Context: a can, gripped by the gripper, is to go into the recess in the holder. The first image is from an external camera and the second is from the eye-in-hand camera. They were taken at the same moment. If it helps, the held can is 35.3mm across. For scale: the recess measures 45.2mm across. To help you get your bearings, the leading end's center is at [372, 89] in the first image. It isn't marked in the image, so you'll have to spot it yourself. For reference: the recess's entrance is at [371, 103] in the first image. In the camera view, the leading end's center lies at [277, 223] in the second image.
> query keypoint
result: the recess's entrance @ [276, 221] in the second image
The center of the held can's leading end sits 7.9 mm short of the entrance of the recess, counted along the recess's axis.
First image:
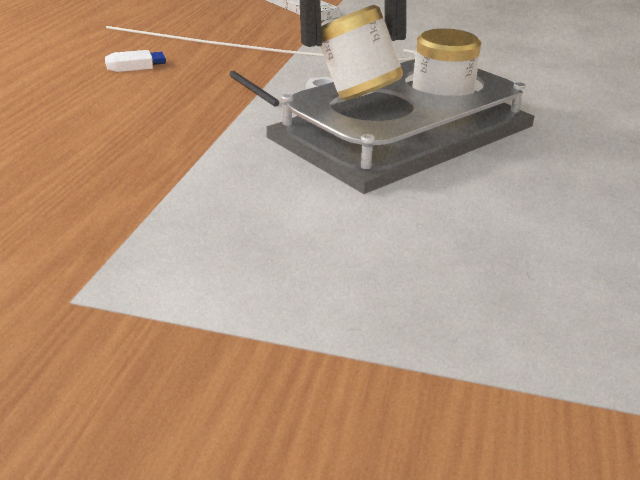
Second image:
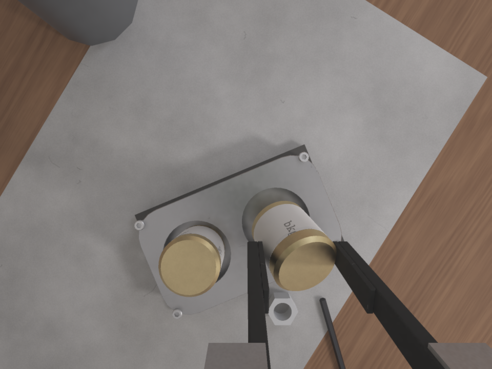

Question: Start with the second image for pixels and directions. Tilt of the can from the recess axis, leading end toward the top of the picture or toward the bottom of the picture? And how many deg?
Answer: Up, 24°
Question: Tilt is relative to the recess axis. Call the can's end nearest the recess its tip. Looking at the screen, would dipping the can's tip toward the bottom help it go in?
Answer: Yes
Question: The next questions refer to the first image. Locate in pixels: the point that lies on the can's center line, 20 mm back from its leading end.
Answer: [359, 52]
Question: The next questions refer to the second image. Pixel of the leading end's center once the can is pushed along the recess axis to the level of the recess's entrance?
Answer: [276, 221]
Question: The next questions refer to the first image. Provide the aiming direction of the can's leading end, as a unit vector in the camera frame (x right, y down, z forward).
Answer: [0.37, 0.90, 0.22]
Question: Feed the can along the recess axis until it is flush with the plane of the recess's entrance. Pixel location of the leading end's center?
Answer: [371, 103]
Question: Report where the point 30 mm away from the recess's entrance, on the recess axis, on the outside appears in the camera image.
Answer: [375, 47]
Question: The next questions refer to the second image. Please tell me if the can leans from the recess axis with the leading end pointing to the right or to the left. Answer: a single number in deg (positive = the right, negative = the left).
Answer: -16
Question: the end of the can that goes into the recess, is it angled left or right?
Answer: left
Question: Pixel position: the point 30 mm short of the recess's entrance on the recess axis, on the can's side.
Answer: [282, 230]
